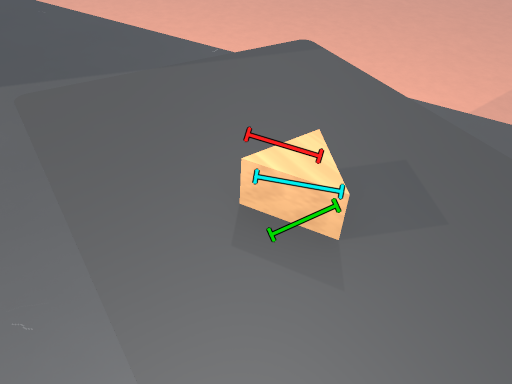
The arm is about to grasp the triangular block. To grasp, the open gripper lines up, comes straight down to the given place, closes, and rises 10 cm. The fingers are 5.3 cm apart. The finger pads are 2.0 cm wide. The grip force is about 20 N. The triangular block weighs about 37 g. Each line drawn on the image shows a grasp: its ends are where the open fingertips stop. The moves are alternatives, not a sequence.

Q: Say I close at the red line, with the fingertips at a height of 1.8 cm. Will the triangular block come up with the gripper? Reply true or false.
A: false

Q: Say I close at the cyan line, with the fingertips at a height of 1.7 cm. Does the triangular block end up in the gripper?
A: No
